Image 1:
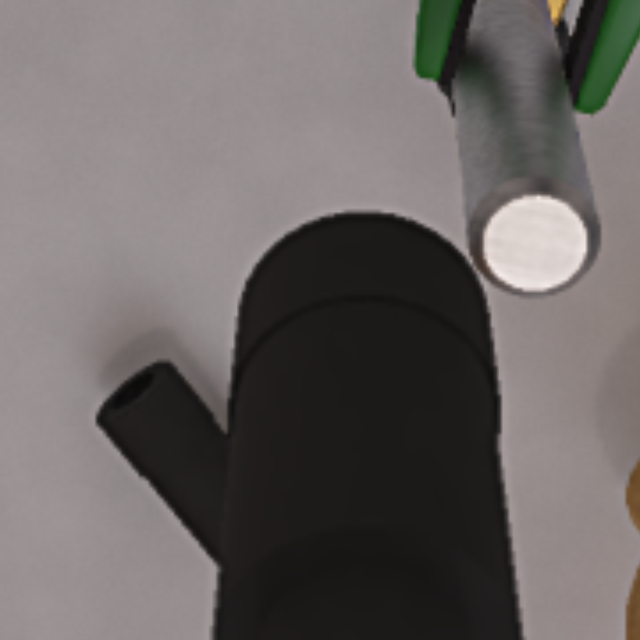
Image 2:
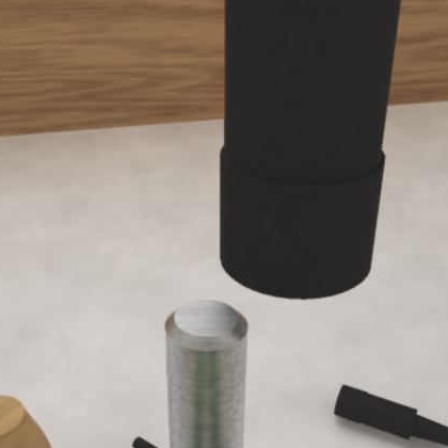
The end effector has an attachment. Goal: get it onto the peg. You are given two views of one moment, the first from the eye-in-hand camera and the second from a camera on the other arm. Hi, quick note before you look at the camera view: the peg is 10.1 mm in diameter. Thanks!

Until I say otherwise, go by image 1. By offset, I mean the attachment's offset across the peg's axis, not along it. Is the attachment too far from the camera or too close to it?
Too far from the camera, by 4.3 mm.

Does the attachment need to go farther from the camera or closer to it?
Closer to the camera, by 4.3 mm.

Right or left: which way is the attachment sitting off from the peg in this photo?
left

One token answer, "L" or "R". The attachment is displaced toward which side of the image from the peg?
L

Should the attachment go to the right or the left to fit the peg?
It should go to the right.
